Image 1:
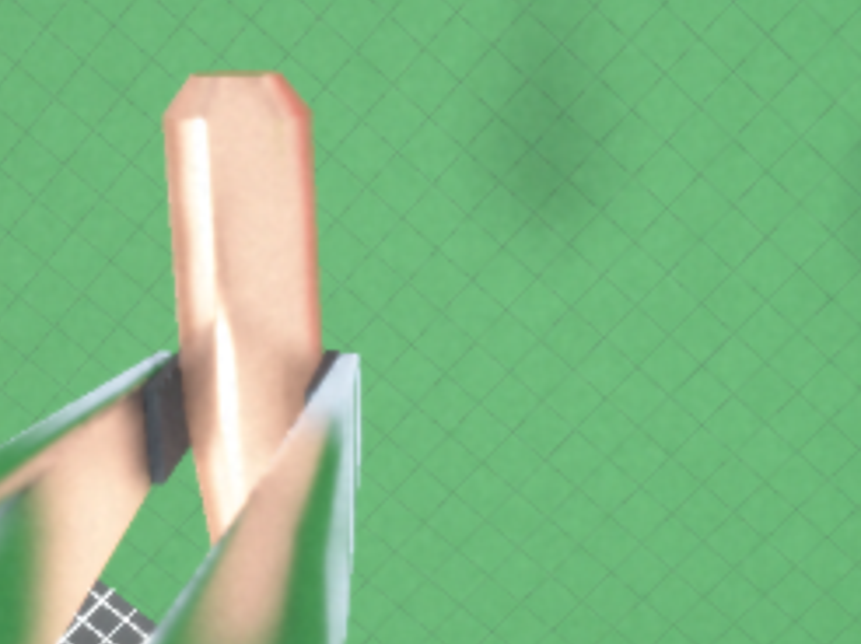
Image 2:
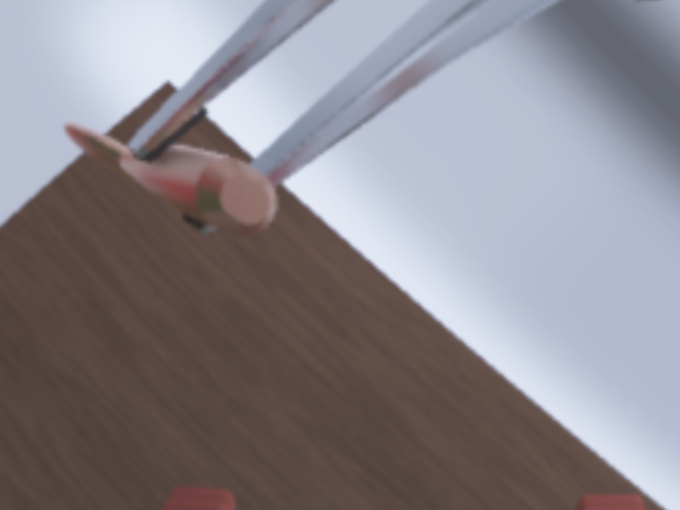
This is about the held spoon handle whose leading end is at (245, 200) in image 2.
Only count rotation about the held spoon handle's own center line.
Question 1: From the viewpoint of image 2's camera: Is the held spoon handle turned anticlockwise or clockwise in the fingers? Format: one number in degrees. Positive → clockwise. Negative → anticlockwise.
-18

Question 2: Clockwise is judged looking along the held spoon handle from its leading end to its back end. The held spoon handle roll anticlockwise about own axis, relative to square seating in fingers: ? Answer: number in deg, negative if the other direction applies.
18
